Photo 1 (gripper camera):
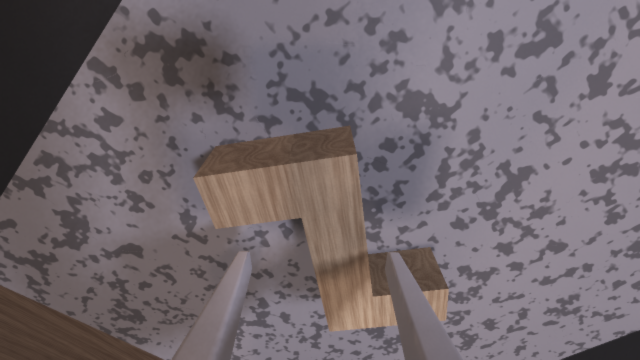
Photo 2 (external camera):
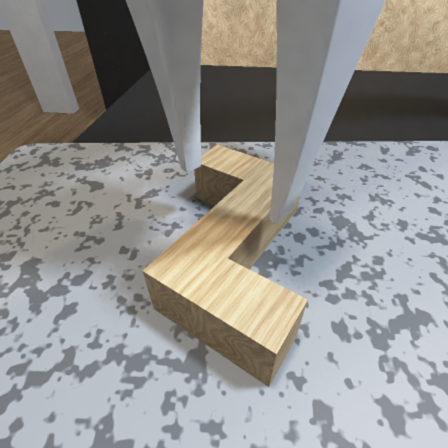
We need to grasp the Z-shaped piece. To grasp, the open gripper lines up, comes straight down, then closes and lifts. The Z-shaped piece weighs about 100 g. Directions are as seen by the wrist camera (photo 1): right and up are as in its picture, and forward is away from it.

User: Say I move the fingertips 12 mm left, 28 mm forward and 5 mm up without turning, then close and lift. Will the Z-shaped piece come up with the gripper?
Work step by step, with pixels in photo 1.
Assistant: Open fingertips: (241, 236) and (354, 237)
Their height above the table: 11 mm
Way in: a finger hits the Z-shaped piece at (358, 271).
Answer: No.

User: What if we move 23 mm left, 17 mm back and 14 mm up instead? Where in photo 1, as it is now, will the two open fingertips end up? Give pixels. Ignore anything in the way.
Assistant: (185, 235) and (338, 236)

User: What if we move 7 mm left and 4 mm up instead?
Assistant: (236, 250) and (371, 251)

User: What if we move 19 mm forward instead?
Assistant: (259, 250) and (378, 250)

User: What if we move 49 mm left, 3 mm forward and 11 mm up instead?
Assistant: (147, 234) and (280, 235)

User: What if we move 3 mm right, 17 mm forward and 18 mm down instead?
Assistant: (264, 285) and (385, 286)

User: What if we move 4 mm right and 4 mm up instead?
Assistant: (259, 251) and (395, 252)

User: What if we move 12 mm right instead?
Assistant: (276, 259) and (411, 260)
